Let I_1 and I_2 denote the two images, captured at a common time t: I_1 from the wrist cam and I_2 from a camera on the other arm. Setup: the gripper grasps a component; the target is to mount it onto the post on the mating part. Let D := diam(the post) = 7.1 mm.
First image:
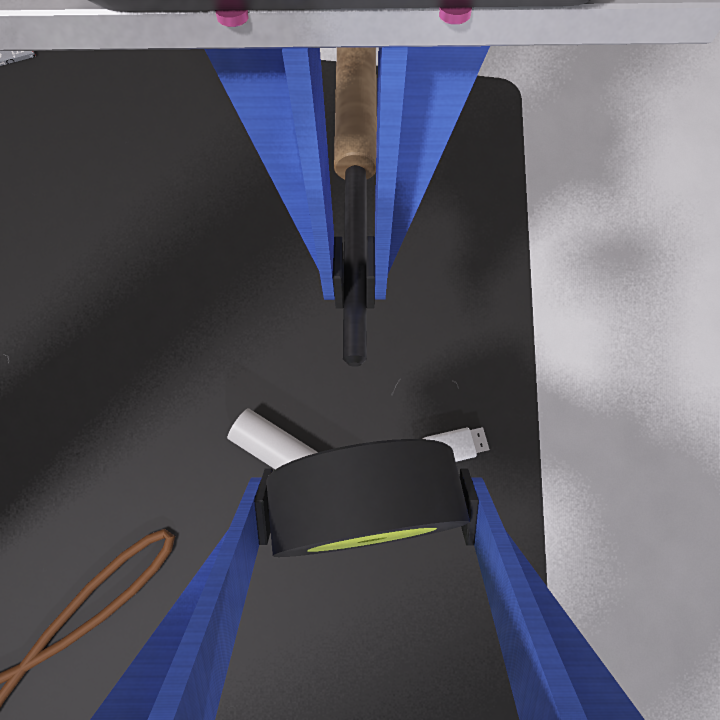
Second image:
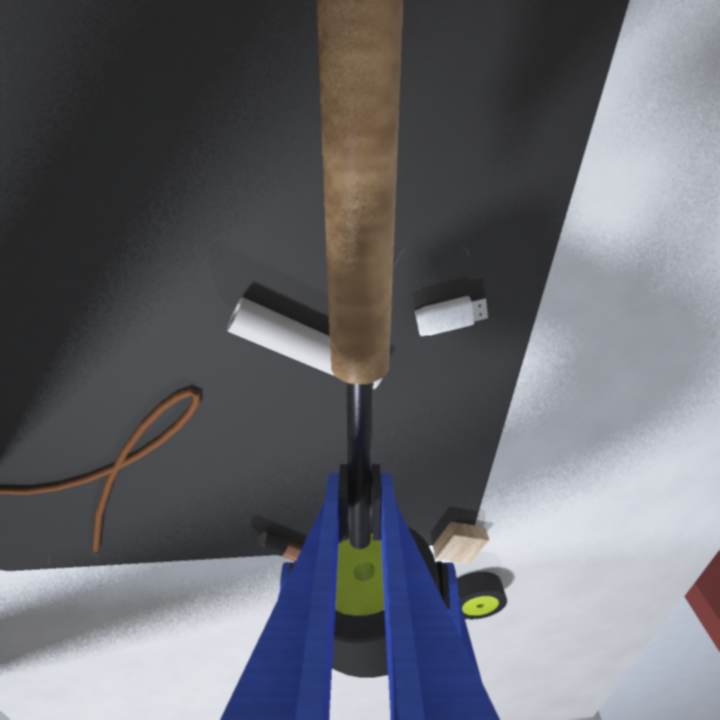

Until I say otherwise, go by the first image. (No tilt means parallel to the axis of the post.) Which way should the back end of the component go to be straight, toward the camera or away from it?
Away from the camera, by 6°.
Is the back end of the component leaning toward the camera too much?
Yes
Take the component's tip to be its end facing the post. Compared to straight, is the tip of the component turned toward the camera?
No
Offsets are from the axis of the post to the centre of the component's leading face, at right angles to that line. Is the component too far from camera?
Yes
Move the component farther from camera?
No
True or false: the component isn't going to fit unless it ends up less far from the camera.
True
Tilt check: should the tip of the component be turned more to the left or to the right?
right
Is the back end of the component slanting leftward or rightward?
It slants rightward.
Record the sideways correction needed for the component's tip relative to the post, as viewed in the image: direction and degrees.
Right, 9°
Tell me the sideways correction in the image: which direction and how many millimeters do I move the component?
Left, 2 mm
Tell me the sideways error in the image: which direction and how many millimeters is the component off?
Right, 2 mm
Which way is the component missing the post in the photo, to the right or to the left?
It's missing it to the right.
